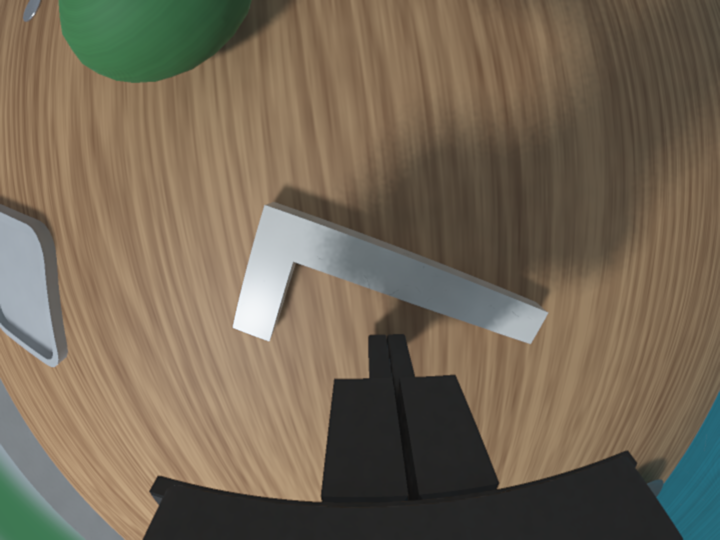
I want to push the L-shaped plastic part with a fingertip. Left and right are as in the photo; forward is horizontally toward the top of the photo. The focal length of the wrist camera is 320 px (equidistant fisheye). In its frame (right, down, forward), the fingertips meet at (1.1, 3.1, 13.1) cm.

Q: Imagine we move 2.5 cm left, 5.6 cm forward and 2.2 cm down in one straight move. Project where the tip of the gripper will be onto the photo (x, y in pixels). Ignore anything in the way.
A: (327, 201)

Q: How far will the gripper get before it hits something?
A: About 1.5 cm
